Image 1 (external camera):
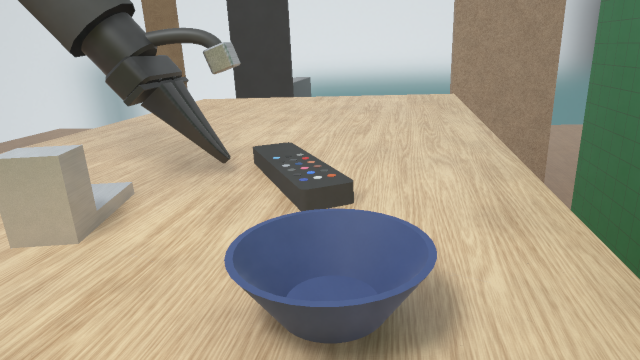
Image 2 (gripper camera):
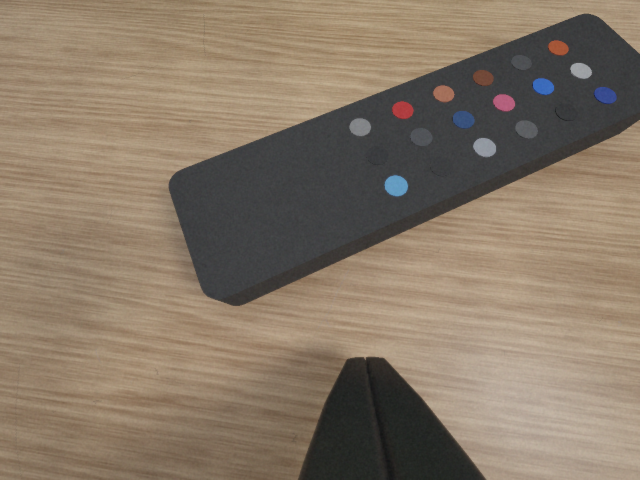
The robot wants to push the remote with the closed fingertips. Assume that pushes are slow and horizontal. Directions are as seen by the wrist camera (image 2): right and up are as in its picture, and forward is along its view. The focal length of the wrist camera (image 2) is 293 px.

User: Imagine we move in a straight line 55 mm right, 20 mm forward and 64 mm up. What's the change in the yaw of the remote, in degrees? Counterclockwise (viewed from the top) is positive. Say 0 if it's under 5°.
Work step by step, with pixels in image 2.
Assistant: The push goes from [364, 366] to [519, 148].
In image 2, it goes mostly up.
The center of mass is at [423, 149]. Projected to the push's height, it's at [427, 141].
The push's line passes right of the center of mass.
Pushing up, right of the center of mass, turns it counterclockwise.
Answer: 7

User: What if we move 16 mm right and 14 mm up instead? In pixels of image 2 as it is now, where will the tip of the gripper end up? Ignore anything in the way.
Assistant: [425, 311]

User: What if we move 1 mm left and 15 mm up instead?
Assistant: [360, 311]

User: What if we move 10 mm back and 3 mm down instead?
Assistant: [371, 397]

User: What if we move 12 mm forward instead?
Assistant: [358, 350]
